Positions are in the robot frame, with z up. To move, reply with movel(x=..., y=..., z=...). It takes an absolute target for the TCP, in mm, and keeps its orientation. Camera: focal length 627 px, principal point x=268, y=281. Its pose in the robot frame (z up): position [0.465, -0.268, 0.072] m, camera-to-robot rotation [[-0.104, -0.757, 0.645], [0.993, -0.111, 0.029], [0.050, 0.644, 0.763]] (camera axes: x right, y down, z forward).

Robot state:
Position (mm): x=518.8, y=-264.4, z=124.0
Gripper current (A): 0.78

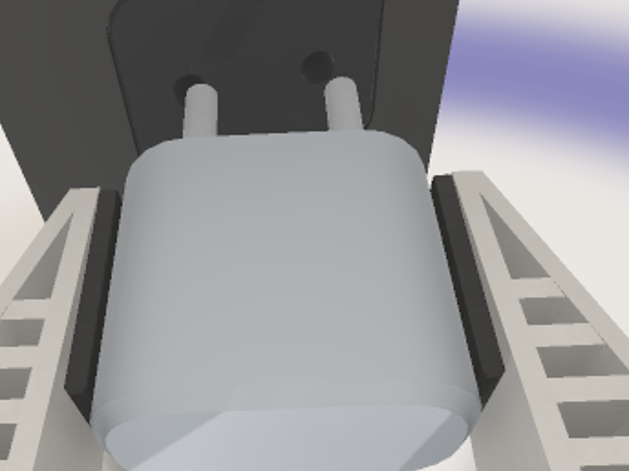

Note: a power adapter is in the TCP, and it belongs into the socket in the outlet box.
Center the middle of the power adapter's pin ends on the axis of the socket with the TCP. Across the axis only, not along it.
movel(x=518.7, y=-265.3, z=125.4)
